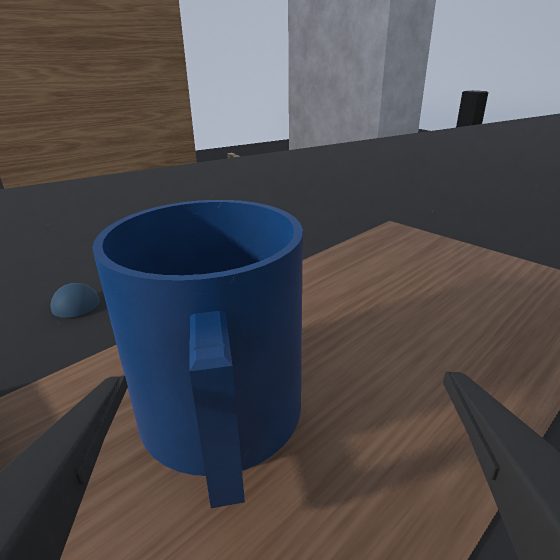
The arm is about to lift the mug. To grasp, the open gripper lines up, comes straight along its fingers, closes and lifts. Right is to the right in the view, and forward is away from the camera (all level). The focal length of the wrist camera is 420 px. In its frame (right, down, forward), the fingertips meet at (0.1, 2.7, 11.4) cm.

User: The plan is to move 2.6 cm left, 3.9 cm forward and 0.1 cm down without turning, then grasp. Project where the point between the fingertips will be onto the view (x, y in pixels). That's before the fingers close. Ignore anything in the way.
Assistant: (209, 306)

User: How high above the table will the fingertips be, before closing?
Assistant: 8.1 cm

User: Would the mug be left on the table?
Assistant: No

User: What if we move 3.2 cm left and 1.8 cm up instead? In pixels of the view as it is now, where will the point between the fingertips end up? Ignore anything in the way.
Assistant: (157, 324)

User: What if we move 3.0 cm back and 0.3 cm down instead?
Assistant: (286, 486)

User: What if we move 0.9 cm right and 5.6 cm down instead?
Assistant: (314, 506)
